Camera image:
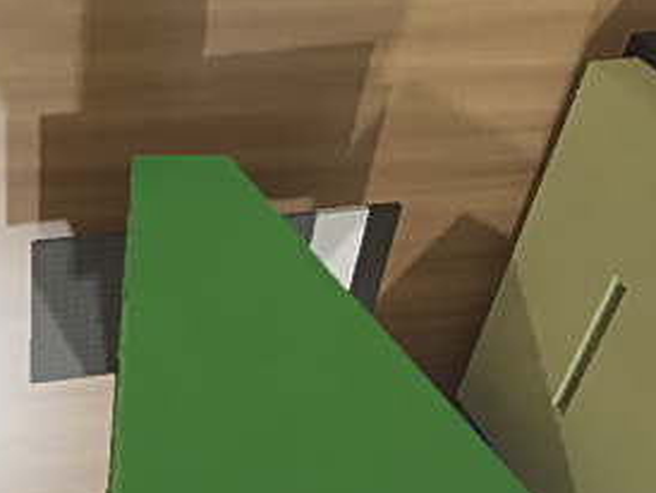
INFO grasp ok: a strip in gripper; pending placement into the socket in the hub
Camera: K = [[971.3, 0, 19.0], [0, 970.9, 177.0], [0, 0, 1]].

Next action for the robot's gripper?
Shift the strip 11.5 mm toward the bottom of the picture and 3.3 mm further from the camera. Then push it straight in.
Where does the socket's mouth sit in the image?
[586, 350]
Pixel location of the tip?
[380, 276]
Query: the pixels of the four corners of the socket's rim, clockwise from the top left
[615, 278], [624, 288], [561, 414], [553, 404]
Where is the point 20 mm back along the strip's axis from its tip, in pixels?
[217, 294]
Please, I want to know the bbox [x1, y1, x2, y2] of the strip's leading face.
[361, 201, 402, 344]
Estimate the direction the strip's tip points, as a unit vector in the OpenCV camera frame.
[0.99, -0.09, 0.14]
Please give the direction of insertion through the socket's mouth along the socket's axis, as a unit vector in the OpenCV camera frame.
[0.99, -0.09, 0.14]
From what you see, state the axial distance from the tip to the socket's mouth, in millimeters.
26.3
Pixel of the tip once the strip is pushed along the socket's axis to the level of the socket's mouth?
[583, 252]
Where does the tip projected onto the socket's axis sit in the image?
[385, 376]
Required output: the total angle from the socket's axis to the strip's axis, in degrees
0
